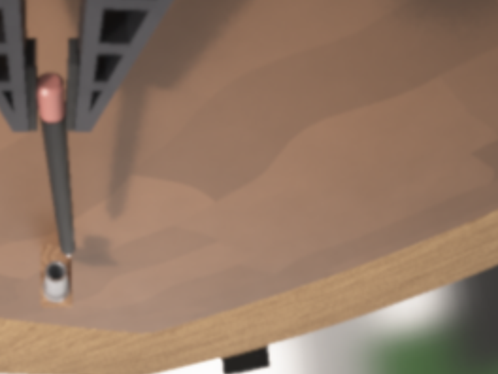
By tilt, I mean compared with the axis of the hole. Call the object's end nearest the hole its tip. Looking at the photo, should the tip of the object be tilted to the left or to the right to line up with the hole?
To the left.

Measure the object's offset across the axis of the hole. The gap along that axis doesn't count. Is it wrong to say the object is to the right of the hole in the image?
No

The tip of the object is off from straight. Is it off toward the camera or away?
away

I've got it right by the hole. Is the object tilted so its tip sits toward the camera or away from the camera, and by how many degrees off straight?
Tip away from the camera, 1.7°
